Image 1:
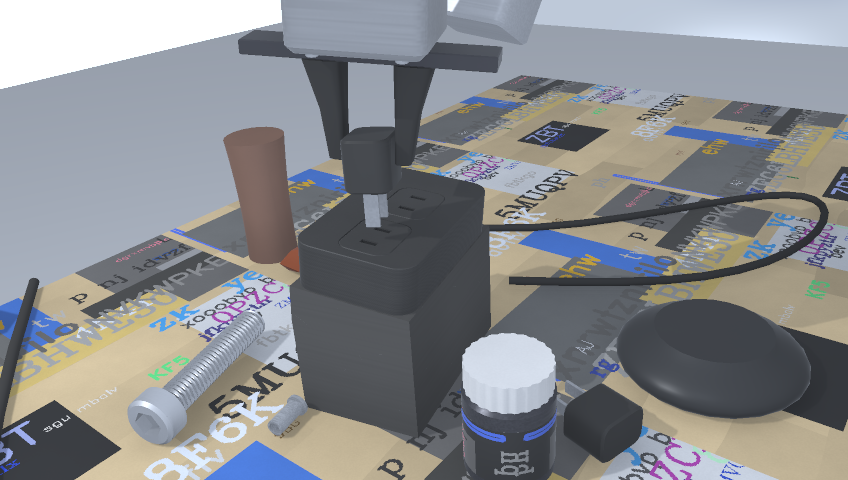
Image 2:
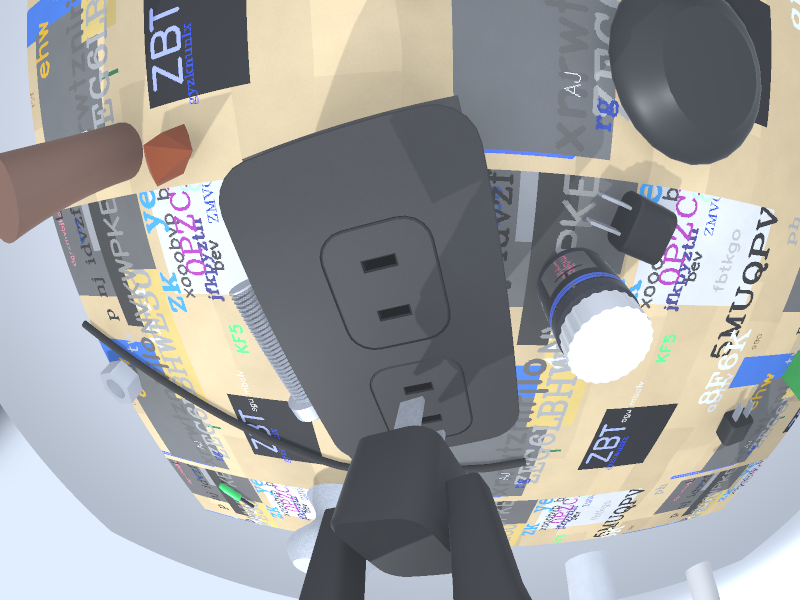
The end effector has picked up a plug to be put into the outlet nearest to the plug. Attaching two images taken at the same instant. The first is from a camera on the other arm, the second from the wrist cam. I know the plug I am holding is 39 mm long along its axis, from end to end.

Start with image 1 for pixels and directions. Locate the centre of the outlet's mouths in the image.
(375, 236)
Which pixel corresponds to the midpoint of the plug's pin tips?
(377, 222)
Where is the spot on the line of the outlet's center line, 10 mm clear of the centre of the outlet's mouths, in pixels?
(375, 215)
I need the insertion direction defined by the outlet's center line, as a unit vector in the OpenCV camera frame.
[-0.03, 0.87, 0.49]
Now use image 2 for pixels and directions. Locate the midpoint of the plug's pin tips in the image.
(423, 417)
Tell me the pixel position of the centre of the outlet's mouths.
(423, 404)
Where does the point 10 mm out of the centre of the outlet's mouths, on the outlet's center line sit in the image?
(425, 432)
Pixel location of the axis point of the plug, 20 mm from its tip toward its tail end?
(413, 478)
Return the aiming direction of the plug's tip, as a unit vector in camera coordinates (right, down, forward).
[0.15, -0.44, 0.89]
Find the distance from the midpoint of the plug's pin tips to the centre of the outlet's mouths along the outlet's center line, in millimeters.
6
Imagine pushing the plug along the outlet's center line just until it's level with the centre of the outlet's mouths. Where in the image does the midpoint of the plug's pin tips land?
(422, 401)
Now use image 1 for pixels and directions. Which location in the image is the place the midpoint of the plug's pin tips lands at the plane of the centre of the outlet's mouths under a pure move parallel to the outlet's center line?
(377, 234)
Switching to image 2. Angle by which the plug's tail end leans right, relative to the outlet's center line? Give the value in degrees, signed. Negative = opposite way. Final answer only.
-8.6
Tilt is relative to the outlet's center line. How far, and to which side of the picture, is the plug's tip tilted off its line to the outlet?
8.6° to the right
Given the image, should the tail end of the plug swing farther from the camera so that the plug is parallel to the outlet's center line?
Yes
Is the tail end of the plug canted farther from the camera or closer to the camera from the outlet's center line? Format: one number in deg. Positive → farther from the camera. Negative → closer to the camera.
-3.3
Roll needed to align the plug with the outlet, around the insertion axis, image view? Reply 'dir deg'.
cw 13.5
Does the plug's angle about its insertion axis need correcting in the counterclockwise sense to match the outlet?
No.
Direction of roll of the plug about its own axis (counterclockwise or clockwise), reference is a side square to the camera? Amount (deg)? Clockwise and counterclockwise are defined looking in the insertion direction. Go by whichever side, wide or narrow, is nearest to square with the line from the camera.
32.0 degrees counterclockwise
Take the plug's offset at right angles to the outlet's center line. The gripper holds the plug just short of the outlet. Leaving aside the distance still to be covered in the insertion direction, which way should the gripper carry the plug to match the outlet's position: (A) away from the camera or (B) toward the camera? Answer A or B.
A
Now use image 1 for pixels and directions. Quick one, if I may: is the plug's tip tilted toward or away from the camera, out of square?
Toward
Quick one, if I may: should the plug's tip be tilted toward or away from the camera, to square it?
Away
